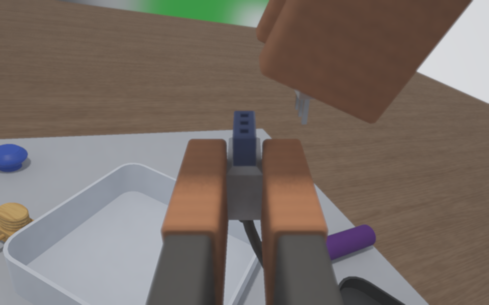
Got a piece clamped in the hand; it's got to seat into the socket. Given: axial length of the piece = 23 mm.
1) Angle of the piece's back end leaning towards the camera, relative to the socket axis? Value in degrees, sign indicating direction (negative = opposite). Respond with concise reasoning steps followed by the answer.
If it were straight, the piece would be seen about 62° from end-on
It's seen about 62° from end-on
Its back end leans 62 - 62 = 0°
Answer: 0
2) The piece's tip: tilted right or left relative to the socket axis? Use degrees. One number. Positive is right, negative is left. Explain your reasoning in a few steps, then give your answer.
Tip at [300, 115]
10 mm back along its center line: [305, 73]
If it were straight, that would be at [305, 73]
The difference has a component of 0.0 px right
At about 4.84 px/mm, that's 0.0 / 4.84 = 0.0 mm
Its back end leans asin(0.0 / 10) = 0° that way
Answer: 0
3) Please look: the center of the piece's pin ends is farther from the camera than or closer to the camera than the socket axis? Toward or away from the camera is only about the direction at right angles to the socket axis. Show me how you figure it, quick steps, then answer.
Tip at [300, 115], socket at [244, 122]
Gap along the axis ≈ 0.2 mm
Pushed straight in, it lands at [300, 116]
Its miss has a component of 9.0 px farther from the camera
Scale that way ≈ 2.15 px/mm
Offset = 9.0 / 2.15 = 4.2 mm
Answer: Farther
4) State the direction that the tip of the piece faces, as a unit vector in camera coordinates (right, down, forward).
[0.00, 0.82, 0.57]
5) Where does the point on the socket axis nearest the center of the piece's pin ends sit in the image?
[244, 121]
